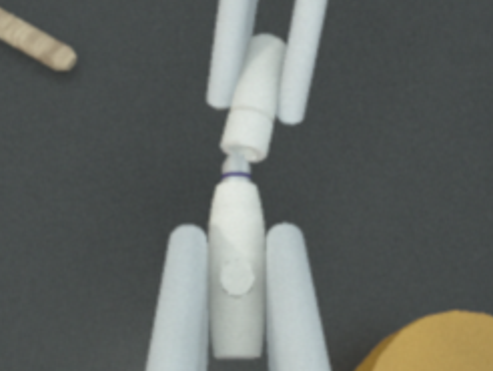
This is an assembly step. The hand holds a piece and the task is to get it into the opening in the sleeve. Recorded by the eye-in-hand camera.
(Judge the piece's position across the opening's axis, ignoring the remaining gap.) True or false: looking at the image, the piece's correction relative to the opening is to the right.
True

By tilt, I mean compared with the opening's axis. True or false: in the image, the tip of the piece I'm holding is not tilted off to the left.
False

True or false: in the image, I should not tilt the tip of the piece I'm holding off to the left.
True

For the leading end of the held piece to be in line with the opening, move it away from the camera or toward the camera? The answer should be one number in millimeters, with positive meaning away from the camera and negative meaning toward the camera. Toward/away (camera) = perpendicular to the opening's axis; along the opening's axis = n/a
8
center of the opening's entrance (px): [243, 152]
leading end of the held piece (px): [236, 155]
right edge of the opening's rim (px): [257, 156]
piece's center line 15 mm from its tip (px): [236, 251]
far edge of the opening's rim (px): [241, 157]
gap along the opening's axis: 4 mm
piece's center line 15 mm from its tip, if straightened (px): [213, 248]
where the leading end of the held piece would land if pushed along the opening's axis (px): [241, 134]
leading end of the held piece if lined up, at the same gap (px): [238, 172]
